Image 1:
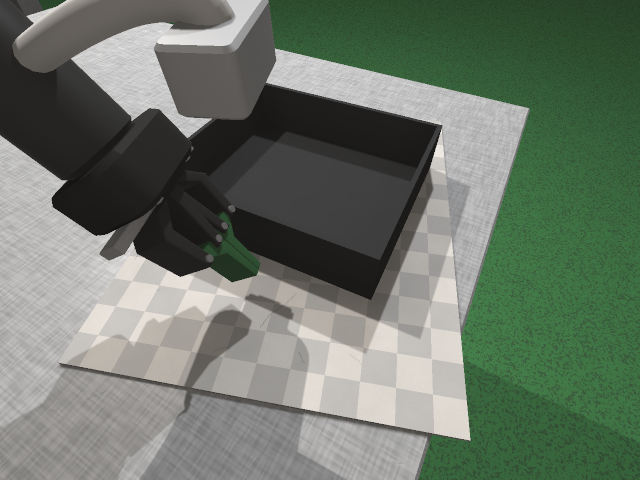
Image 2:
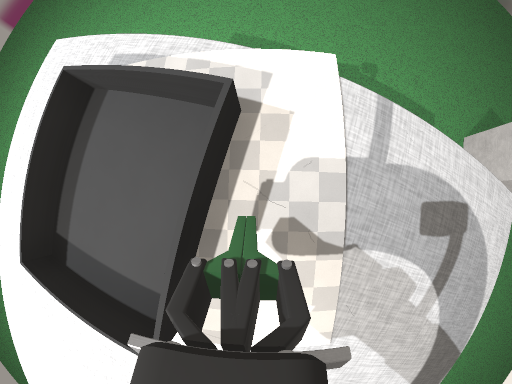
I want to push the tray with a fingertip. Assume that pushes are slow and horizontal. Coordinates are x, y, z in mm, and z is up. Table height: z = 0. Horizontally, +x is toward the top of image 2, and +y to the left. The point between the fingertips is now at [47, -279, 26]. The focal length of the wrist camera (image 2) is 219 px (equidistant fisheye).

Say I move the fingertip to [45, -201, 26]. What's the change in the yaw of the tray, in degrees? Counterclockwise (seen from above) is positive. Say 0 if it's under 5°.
-12

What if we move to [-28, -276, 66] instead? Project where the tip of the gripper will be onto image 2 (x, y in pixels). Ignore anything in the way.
[237, 372]
